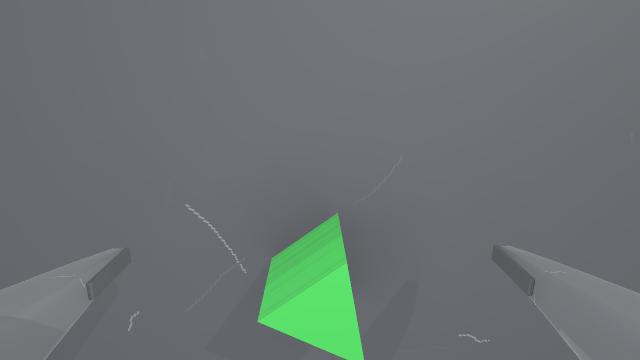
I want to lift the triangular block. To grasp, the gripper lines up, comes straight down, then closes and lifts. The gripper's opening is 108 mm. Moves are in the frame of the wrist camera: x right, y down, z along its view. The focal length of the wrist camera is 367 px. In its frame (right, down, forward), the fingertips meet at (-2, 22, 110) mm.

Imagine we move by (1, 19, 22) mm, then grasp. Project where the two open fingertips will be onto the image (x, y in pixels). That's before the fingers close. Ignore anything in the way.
(167, 296) and (467, 293)

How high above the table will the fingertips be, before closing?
9 mm

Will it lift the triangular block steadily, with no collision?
Yes.
